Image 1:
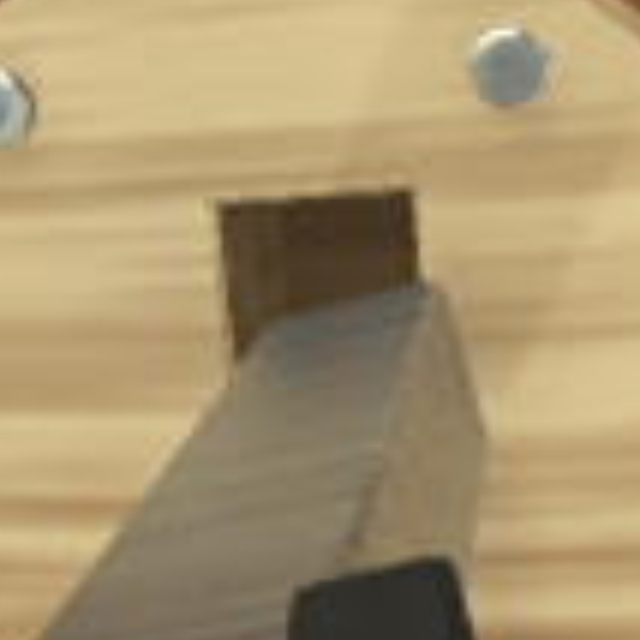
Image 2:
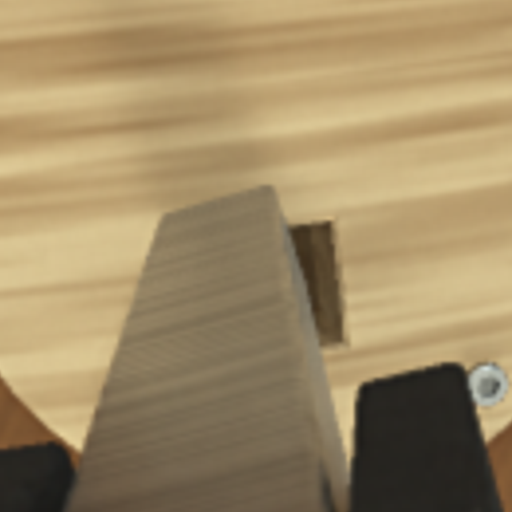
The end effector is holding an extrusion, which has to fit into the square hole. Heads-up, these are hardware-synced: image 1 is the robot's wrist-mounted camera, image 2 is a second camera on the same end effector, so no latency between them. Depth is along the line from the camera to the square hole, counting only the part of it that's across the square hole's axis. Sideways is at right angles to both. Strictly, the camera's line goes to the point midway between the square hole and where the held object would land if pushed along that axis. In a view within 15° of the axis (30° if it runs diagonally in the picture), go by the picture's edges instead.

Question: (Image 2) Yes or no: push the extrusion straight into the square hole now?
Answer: No. Swing the extrusion's rear end 6° right, pivoting on its tip. Turn it 10° clockwise, as seen from its rear end. Move the extrusion 2.8 mm right and 7.9 mm to the far side. Then push it straight in.
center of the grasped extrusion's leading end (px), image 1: (378, 387)
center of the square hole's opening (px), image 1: (321, 298)
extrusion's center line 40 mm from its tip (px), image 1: (301, 578)
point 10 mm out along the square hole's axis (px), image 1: (289, 328)
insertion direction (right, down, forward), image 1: [0.24, -0.03, 0.97]
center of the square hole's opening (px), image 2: (275, 293)
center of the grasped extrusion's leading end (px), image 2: (233, 255)
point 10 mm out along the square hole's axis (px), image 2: (286, 314)
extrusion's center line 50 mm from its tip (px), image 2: (230, 411)
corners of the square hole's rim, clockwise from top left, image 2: (202, 239), (331, 221), (346, 343), (219, 362)
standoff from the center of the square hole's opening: 4.1 mm
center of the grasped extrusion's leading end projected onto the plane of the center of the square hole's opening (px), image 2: (230, 248)
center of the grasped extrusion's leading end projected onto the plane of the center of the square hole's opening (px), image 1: (388, 373)

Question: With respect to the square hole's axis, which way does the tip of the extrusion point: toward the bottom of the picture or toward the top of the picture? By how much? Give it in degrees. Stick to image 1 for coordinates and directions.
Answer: down, 1°
